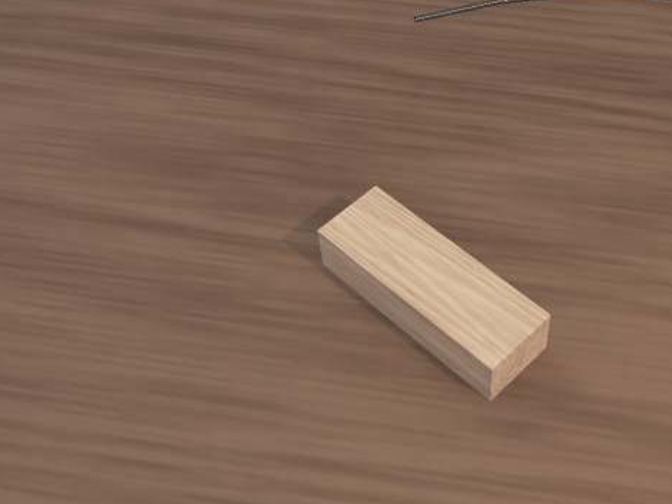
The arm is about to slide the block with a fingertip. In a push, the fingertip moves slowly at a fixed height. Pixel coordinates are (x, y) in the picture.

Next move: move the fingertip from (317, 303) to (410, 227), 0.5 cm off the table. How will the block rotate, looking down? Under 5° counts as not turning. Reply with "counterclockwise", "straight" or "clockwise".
clockwise

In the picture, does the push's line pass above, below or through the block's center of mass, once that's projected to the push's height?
Above it
